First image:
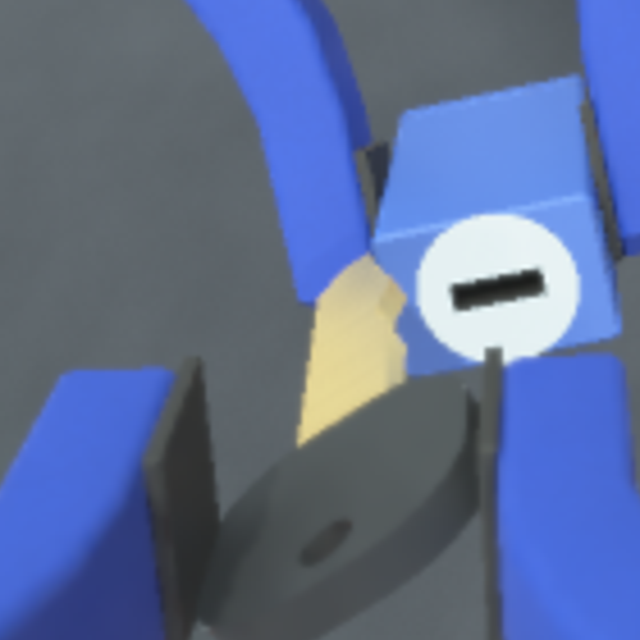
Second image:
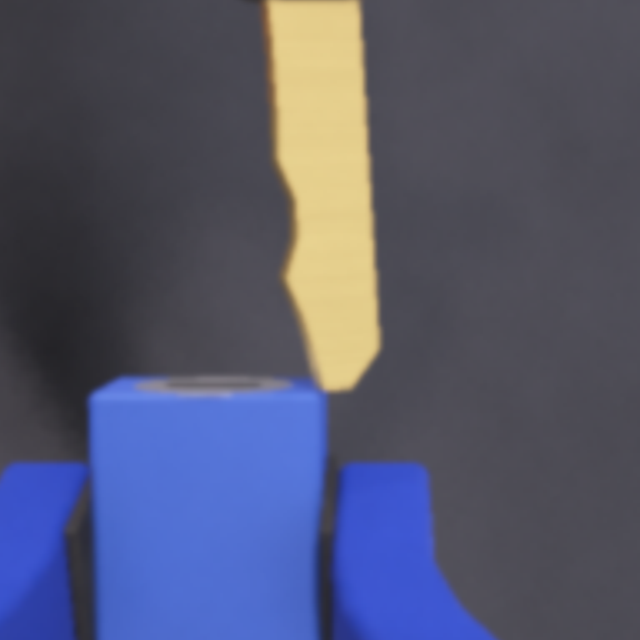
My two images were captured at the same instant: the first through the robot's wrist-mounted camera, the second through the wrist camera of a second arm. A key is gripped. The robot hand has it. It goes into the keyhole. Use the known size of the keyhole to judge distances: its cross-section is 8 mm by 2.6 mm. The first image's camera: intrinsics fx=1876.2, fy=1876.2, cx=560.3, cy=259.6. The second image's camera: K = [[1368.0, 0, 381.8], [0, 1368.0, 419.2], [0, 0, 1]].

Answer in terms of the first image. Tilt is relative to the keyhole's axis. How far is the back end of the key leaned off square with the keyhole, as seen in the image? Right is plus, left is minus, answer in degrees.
3°
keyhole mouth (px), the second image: (213, 385)
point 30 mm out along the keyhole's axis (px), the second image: (207, 24)
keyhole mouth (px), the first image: (497, 289)
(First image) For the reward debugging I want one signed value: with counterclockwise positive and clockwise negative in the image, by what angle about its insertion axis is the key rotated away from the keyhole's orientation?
21°
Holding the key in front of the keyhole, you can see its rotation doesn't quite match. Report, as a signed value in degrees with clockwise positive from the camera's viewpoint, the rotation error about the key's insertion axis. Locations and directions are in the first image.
-21 degrees
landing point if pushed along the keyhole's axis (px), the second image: (333, 391)
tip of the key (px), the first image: (365, 269)
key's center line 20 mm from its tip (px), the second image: (317, 141)
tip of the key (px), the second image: (333, 388)
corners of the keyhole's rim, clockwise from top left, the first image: (448, 285), (541, 266), (547, 293), (455, 312)
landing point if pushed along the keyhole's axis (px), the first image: (365, 268)
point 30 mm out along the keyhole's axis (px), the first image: (488, 458)
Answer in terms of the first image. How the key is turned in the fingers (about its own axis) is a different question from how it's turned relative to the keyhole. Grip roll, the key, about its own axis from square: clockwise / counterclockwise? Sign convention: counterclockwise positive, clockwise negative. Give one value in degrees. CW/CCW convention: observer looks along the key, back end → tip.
32
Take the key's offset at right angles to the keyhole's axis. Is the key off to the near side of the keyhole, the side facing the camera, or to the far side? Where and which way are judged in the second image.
near
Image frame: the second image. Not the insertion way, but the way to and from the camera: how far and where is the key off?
5 mm too close to the camera
